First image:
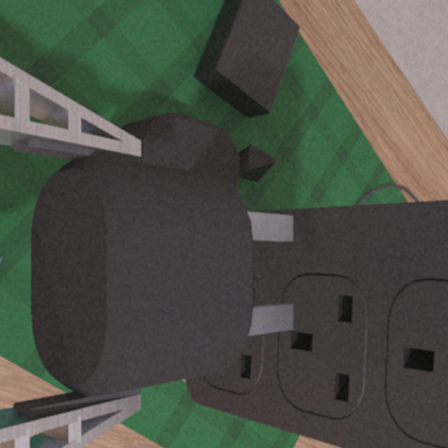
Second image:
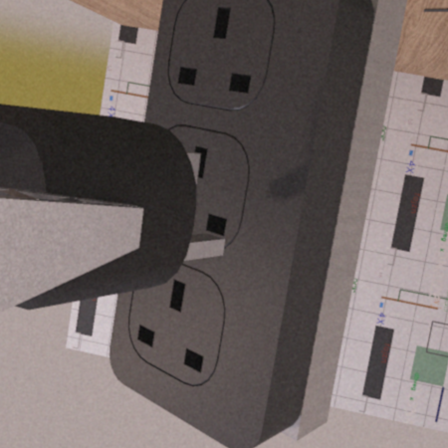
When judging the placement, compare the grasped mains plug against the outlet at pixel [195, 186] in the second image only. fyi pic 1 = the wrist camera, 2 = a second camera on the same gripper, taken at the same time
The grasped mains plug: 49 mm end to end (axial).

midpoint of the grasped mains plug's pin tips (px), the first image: (263, 272)
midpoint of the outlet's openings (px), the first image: (319, 344)
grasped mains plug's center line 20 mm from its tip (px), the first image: (197, 273)
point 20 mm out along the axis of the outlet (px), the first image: (265, 350)
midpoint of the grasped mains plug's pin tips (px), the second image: (191, 197)
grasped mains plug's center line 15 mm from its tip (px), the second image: (141, 198)
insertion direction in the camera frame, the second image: [0.54, 0.03, 0.84]
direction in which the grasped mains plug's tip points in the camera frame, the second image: [0.58, 0.00, 0.82]
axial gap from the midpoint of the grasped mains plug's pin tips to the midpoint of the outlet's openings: 21 mm
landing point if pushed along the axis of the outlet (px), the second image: (245, 197)
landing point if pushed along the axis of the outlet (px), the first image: (320, 274)
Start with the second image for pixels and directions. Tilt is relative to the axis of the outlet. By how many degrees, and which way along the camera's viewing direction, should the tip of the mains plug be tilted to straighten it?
3° away from the camera
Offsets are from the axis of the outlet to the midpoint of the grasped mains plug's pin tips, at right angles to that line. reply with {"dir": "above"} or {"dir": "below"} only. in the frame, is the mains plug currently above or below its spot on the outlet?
{"dir": "below"}
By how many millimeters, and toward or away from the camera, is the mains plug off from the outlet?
20 mm toward the camera.
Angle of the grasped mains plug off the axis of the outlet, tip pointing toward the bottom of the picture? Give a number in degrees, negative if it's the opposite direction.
-1
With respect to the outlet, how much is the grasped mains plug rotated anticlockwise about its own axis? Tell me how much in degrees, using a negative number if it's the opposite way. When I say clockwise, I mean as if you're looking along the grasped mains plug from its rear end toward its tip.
1
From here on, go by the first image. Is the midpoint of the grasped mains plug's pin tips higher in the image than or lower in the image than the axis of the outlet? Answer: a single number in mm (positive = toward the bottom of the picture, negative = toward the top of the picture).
-20
